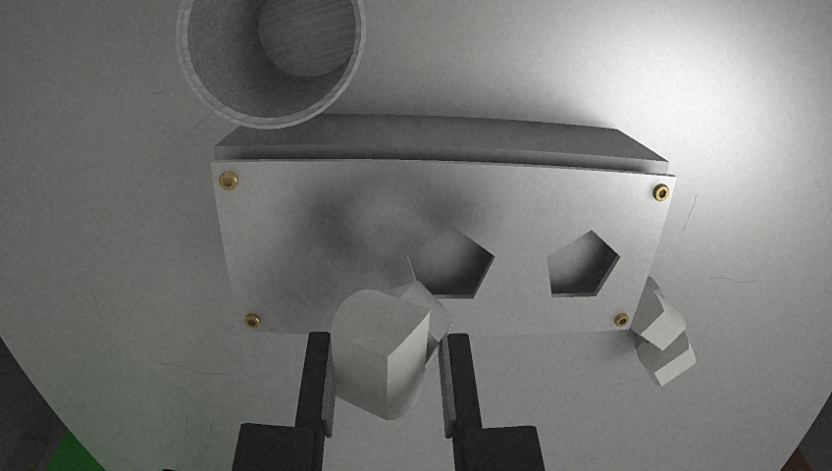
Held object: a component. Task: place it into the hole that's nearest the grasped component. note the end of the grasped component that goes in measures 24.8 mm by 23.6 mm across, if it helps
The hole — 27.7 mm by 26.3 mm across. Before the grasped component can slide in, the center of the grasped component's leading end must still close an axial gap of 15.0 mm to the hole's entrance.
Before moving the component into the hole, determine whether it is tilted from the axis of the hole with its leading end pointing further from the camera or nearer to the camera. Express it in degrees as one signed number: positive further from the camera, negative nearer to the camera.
+7
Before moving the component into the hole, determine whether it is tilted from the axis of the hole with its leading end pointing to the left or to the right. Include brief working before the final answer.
Leading end at (416, 316)
30 mm back along its center line: (360, 377)
If it were straight, that would be at (422, 392)
The difference has a component of 60.3 px to the left
At about 4.1 px/mm, that's 60.3 / 4.1 = 14.7 mm
Its back end leans asin(14.7 / 30) = 29° that way, so its leading end points to the right
Answer: right
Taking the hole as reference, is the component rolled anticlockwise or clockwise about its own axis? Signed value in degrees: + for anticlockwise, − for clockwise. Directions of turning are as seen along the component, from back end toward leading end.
0
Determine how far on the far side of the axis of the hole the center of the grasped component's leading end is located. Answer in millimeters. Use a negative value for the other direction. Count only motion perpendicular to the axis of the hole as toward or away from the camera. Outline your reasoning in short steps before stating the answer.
Leading end at (416, 316), hole at (450, 268)
Gap along the axis ≈ 15.0 mm
Pushed straight in, it lands at (414, 287)
Its miss has a component of 13.4 px further from the camera
Scale that way ≈ 2.62 px/mm
Offset = 13.4 / 2.62 = 5.1 mm
Answer: +5.1
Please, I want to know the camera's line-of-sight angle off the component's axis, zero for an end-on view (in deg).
44
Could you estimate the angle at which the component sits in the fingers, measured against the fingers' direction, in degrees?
32
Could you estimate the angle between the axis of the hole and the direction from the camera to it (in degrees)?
33
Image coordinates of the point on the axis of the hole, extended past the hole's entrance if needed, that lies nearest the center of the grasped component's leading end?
(456, 296)
